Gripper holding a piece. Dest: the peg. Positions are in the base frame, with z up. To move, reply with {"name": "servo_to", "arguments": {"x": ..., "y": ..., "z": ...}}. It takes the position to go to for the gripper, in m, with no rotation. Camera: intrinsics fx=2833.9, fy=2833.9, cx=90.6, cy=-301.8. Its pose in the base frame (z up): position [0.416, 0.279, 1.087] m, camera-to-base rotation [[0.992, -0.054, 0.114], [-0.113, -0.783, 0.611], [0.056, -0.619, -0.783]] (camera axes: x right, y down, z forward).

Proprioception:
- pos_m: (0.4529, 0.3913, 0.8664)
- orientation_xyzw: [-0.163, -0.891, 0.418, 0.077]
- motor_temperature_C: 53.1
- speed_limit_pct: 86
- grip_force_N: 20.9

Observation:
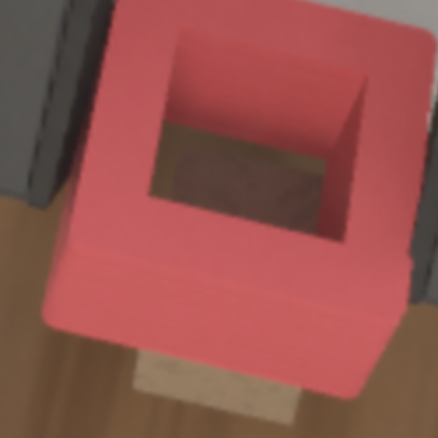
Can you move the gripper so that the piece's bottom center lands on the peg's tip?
{"name": "servo_to", "arguments": {"x": 0.4552, "y": 0.3907, "z": 0.8644}}
